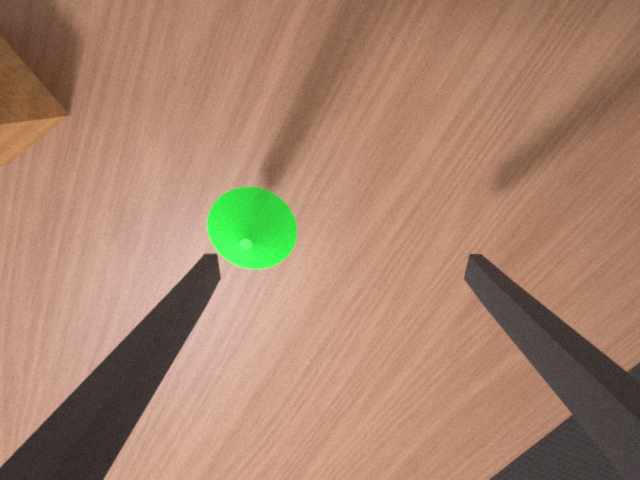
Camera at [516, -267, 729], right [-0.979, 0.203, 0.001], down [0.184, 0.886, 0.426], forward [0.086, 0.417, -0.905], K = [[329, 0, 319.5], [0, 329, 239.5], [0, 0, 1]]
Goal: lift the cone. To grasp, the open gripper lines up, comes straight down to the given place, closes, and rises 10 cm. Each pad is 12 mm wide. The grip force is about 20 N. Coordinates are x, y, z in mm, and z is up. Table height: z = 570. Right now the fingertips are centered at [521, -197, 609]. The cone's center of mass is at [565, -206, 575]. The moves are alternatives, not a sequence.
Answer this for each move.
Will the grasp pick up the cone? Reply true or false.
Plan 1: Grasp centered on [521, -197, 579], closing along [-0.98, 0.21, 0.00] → false
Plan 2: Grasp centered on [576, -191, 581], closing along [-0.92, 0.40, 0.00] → false
